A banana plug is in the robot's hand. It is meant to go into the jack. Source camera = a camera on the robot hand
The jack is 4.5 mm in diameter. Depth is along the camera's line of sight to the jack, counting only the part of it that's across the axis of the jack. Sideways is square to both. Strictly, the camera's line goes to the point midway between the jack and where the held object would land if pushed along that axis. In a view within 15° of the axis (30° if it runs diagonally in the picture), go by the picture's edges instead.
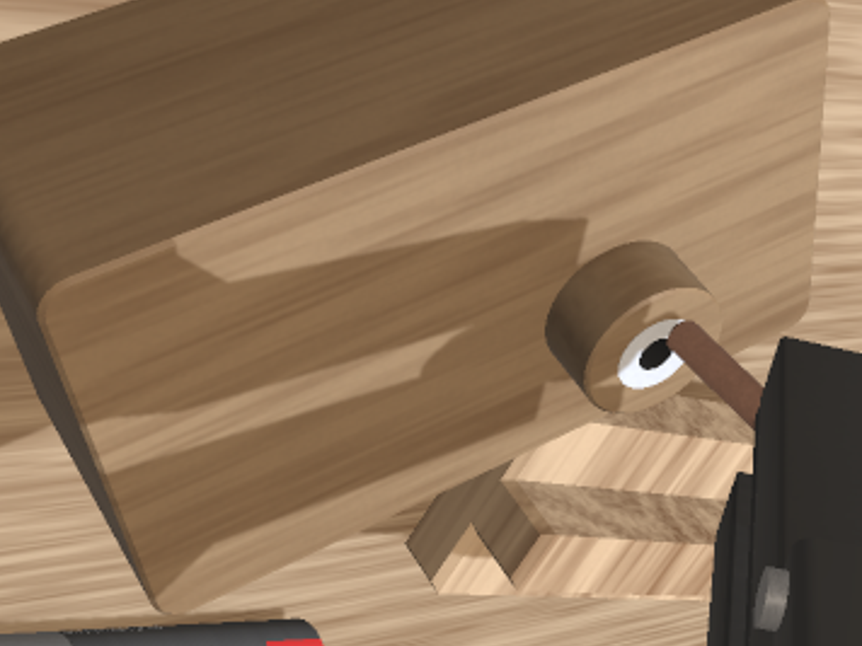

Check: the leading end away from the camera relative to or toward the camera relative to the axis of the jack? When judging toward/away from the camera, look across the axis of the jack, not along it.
Toward
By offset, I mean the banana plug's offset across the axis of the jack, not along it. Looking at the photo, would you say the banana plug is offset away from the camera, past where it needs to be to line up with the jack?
No
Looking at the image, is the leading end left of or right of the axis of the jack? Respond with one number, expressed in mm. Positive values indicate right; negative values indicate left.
3.4
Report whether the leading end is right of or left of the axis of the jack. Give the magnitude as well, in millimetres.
Right, 3.4 mm
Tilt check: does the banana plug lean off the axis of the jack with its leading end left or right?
Left
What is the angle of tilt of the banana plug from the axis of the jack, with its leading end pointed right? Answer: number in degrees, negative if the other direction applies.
-4.6
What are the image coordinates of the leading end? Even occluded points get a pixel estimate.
(678, 331)
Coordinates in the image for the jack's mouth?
(656, 353)
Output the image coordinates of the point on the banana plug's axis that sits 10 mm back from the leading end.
(735, 386)
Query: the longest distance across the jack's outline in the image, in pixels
41 px
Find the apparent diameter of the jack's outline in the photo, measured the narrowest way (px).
24 px
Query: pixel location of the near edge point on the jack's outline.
(648, 344)
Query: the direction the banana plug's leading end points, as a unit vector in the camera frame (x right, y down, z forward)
[-0.64, -0.60, 0.48]
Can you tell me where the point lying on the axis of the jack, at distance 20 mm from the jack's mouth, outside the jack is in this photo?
(756, 473)
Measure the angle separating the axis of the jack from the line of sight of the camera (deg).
54.7 deg
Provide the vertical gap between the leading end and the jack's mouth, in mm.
1.6 mm
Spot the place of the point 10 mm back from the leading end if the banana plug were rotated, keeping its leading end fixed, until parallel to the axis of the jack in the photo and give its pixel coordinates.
(729, 390)
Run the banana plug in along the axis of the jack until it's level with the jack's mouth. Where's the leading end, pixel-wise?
(670, 322)
